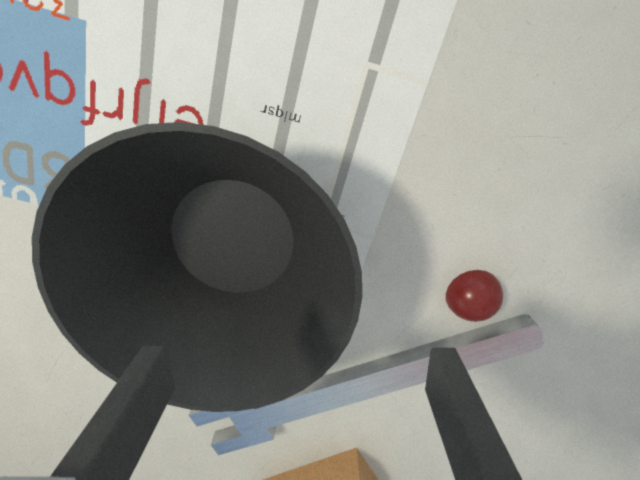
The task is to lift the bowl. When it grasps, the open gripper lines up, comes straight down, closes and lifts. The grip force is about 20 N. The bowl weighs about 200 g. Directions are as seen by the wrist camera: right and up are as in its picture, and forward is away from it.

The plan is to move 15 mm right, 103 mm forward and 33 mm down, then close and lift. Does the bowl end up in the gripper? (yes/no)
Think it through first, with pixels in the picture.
Open fingertips: [258, 361] and [403, 362]
Their height above the table: 37 mm
Way in: a finger hits the bowl at [234, 409].
Answer: no

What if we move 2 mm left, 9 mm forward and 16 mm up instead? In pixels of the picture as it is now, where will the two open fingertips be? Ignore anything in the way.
[177, 318] and [414, 319]

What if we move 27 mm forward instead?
[196, 345] and [409, 346]
